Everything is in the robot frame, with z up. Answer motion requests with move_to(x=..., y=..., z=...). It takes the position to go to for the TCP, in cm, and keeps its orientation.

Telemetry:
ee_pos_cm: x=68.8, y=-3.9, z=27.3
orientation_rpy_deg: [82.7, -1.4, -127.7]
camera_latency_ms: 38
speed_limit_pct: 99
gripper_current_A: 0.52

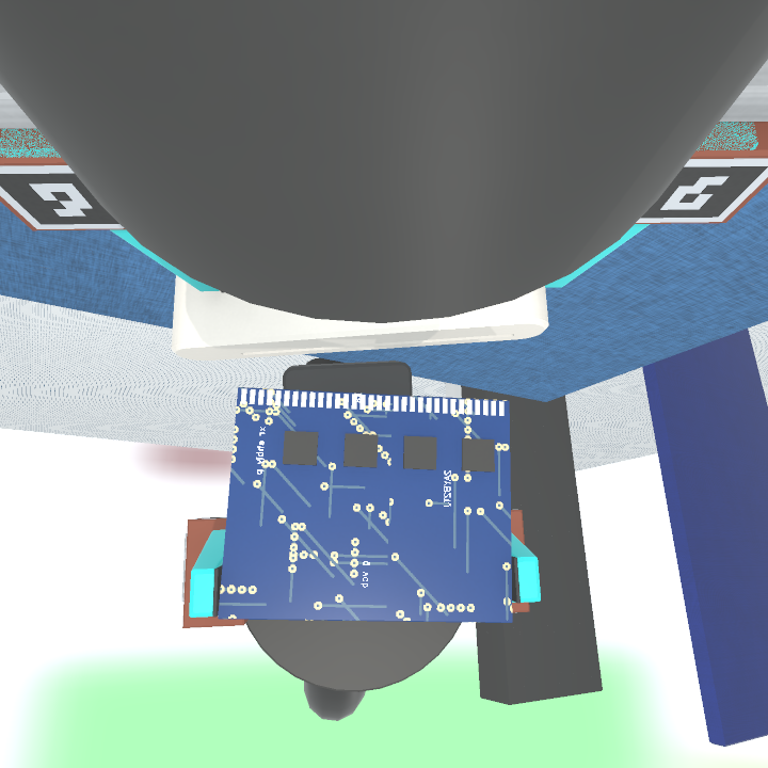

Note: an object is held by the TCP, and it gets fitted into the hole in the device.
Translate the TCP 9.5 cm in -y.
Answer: move_to(x=68.8, y=-13.4, z=27.3)
